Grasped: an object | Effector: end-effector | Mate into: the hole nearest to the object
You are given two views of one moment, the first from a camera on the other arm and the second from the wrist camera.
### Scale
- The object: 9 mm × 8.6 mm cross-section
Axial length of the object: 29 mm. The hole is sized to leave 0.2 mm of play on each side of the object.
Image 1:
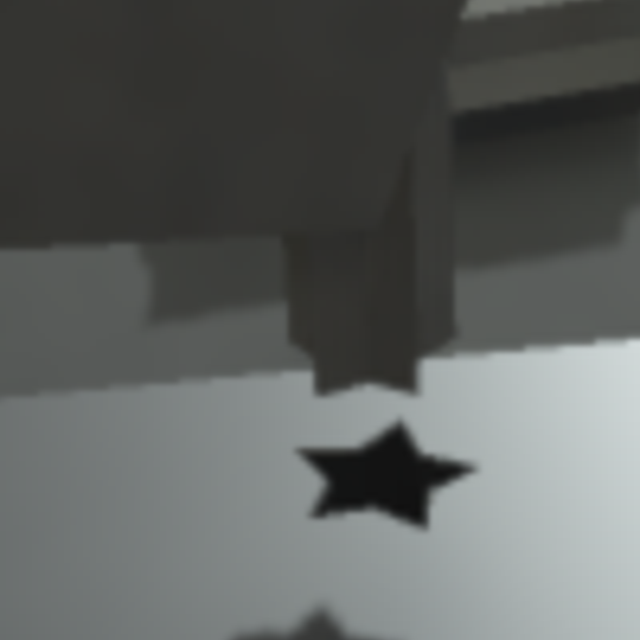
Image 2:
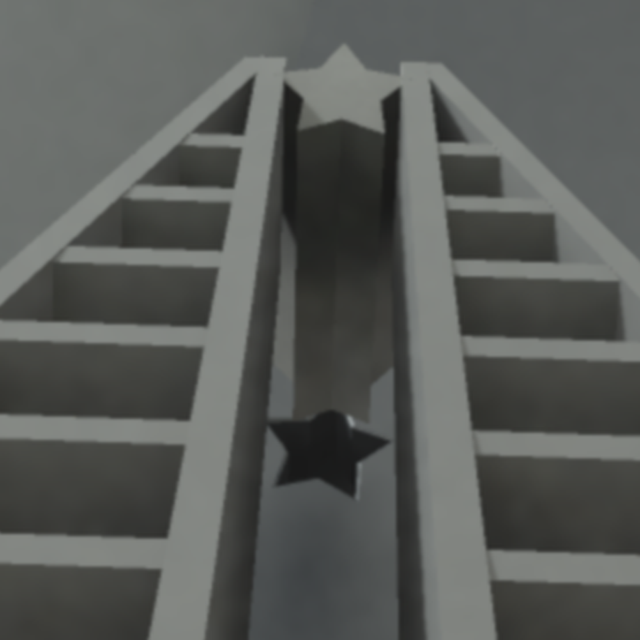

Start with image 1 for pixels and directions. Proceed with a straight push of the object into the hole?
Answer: No. Twist the object 8° clockwise, as seen from its upper end. Shift the object 0.6 mm to the right and 0.6 mm away from the viewer. Then slide it straight in.
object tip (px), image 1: [371, 355]
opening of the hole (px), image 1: [382, 476]
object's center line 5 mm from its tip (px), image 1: [367, 277]
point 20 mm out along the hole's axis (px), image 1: [380, 161]
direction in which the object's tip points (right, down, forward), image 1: [0.11, 0.71, 0.69]
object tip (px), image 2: [332, 380]
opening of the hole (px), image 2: [325, 446]
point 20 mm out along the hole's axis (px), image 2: [330, 261]
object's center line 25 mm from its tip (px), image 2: [340, 137]
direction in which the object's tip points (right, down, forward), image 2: [-0.03, 0.81, 0.59]
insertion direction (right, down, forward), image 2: [-0.02, 0.83, 0.56]
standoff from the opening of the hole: 8.3 mm
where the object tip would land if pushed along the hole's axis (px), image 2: [330, 453]
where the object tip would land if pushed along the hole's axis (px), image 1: [372, 482]
